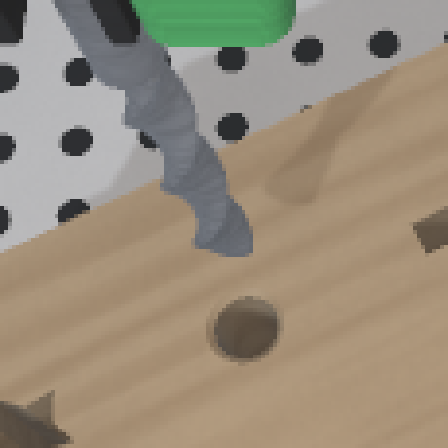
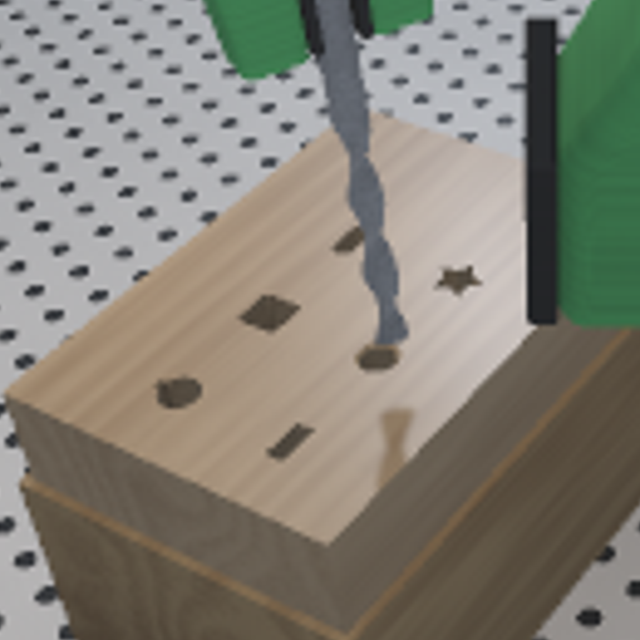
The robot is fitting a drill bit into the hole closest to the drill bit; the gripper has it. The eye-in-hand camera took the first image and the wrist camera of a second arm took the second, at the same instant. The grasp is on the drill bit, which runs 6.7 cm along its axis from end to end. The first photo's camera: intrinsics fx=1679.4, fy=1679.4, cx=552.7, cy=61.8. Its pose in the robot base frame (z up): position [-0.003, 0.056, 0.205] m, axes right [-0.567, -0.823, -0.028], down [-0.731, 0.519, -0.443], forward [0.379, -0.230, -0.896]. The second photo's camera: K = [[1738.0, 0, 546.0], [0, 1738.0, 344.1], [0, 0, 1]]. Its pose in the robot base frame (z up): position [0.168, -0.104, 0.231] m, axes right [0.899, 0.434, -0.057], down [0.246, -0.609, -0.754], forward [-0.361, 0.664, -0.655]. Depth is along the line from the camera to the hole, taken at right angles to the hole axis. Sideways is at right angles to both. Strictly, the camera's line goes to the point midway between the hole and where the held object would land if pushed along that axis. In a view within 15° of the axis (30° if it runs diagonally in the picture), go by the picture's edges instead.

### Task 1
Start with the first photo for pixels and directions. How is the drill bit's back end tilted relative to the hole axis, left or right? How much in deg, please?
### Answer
right, 1°
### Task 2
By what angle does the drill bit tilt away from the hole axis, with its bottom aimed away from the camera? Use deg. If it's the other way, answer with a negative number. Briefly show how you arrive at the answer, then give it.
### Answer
If it were straight, the drill bit would be seen about 24° from end-on
It's seen about 22° from end-on
Its back end leans 24 - 22 = 2° towards the camera, so its bottom points away from the camera
=> 2
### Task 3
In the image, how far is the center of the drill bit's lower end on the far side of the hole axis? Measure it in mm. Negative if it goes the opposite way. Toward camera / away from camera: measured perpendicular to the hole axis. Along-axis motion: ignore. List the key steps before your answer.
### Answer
The first photo: bottom at (226, 243), hole at (245, 325)
The second photo: bottom at (392, 338), hole at (378, 356)
Let g be the gap along the axis, d the offset away from the first photo's camera, and s the offset to the right in the first photo
s ≈ 2.3 mm
In the first photo it looks 6.9 mm out along the axis: 0.36 g + 0.93 d - 0.02 s = 6.9
In the second photo it looks 2.3 mm out along the axis: 0.76 g - 0.39 d - 0.52 s = 2.3
Solving: g = 7.0 mm, d = 4.7 mm
=> 4.7
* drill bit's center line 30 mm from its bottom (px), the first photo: (152, 100)
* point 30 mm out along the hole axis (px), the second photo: (351, 193)
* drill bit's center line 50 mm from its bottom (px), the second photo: (335, 40)
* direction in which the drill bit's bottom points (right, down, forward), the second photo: [0.09, 0.75, 0.66]
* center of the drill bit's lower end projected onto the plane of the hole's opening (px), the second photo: (397, 374)
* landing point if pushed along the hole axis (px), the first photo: (241, 270)
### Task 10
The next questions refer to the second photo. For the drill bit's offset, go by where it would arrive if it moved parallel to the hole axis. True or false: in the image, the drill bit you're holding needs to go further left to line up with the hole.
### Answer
True
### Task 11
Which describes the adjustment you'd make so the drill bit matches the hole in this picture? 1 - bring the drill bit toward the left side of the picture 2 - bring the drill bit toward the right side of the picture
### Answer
1
